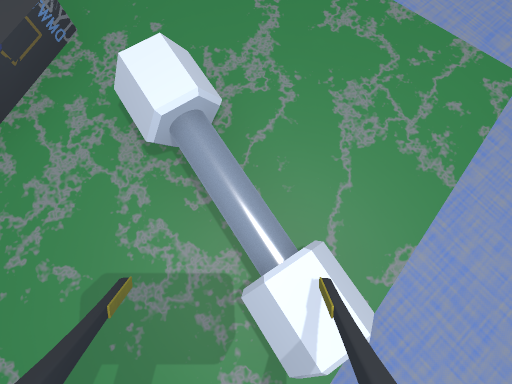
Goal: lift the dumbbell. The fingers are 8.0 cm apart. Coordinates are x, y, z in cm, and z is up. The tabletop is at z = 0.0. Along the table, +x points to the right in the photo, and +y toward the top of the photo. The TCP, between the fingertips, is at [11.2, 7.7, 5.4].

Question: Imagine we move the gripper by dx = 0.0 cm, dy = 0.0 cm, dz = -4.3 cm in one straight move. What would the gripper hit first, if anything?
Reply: The dumbbell

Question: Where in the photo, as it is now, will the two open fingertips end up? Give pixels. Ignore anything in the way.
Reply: [160, 282] and [303, 283]

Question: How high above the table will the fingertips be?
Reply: 1.2 cm
